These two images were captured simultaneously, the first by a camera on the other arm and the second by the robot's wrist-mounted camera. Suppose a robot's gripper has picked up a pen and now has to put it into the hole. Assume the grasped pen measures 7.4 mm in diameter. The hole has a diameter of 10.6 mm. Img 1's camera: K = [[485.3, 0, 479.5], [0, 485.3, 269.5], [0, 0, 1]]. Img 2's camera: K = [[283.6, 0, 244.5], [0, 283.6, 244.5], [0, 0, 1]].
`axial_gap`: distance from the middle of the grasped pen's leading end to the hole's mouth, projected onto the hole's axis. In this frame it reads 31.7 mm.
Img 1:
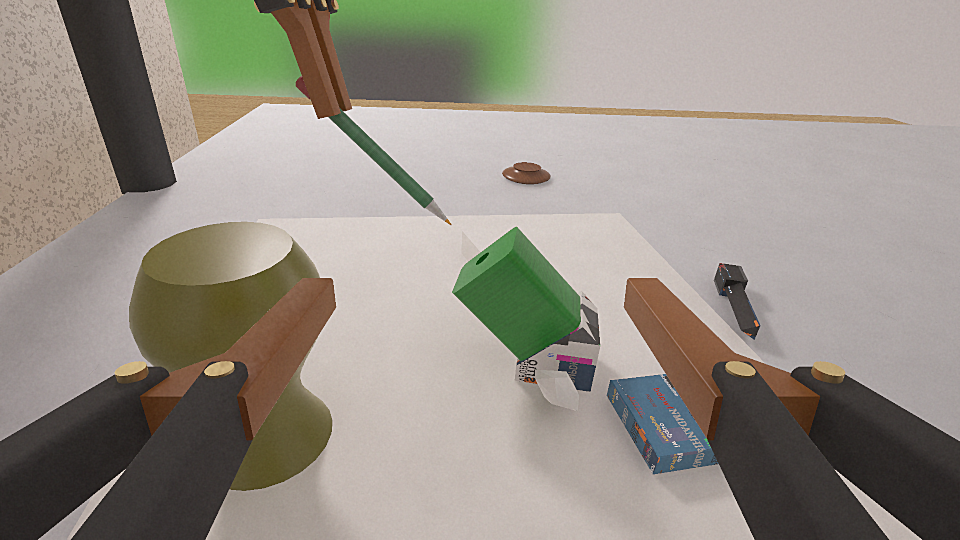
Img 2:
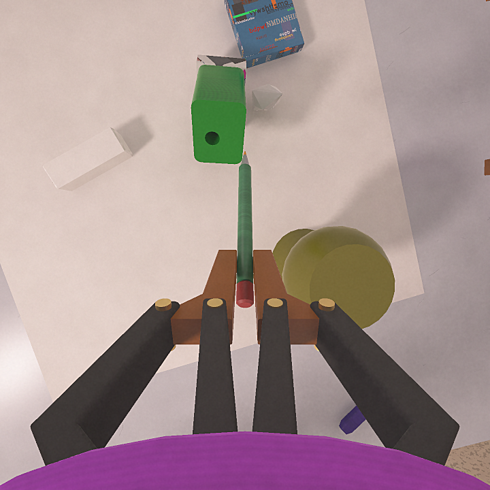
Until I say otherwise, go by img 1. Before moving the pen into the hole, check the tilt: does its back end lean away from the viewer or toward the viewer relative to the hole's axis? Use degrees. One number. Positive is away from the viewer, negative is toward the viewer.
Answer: 3

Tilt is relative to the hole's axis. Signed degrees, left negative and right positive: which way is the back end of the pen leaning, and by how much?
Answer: -3°

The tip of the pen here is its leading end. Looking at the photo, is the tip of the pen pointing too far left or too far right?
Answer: It's pointing too far right.

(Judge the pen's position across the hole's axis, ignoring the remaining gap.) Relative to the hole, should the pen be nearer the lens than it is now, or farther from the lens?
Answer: Farther

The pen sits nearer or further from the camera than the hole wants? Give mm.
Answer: Nearer, 24.5 mm.
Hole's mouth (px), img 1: x=482, y=258
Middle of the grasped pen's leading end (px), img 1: x=451, y=225
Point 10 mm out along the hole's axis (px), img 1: x=471, y=246
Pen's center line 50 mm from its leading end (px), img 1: x=380, y=157
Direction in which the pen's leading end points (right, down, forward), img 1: [0.71, 0.67, 0.22]
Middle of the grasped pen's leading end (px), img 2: x=245, y=151
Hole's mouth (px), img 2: x=212, y=138
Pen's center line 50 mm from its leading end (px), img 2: x=245, y=211
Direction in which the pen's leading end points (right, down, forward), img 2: [0.00, -0.81, 0.58]
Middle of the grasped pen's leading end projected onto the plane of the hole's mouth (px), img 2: x=243, y=125
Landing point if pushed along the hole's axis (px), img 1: x=490, y=266
